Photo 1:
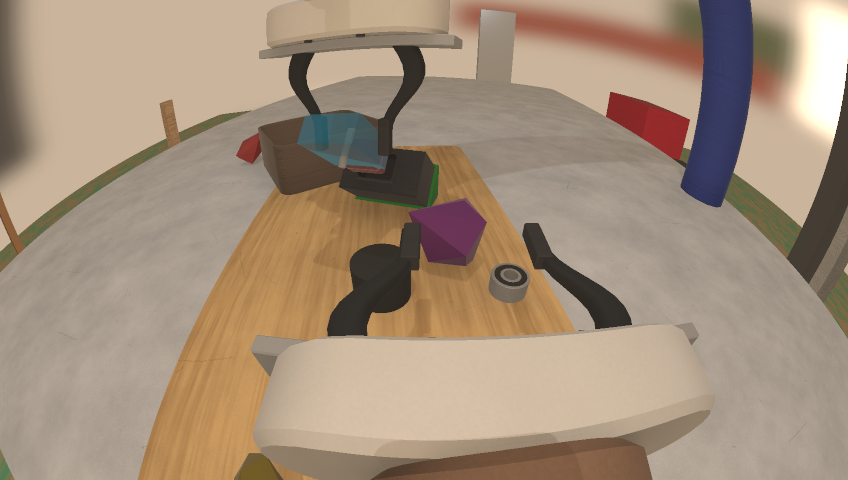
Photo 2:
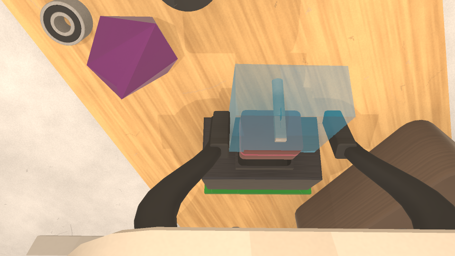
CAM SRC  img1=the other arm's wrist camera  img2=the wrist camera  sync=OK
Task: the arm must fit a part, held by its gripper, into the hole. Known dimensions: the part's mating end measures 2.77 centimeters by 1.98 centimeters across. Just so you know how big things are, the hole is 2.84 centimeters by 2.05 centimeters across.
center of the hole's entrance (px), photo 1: (376, 165)
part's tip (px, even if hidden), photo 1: (370, 160)
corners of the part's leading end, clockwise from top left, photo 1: (358, 147), (389, 149), (384, 173), (352, 171)
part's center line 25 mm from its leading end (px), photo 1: (354, 148)
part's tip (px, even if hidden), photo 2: (266, 140)
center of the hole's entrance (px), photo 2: (264, 147)
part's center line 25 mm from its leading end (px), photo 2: (275, 124)
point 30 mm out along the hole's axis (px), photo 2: (269, 129)
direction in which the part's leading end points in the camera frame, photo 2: [-0.04, 0.33, 0.94]
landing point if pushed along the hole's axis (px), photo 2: (264, 147)
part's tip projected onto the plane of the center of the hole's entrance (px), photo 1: (376, 165)
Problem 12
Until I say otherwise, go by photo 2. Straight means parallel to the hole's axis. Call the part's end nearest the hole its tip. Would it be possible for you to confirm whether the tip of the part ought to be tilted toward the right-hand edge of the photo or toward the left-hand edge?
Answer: It ought to be tilted toward the right-hand edge.
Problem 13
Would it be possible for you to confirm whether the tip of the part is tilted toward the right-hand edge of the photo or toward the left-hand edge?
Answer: It is tilted toward the left-hand edge.
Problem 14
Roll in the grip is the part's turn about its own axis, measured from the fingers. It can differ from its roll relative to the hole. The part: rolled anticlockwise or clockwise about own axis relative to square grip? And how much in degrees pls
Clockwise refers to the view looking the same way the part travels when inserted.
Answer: anticlockwise, 1°
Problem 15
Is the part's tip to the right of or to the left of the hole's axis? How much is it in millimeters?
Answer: 0 mm
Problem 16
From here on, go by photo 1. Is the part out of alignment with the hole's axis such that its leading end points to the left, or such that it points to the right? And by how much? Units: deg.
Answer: right, 4°
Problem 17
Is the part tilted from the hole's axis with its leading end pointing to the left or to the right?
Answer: right
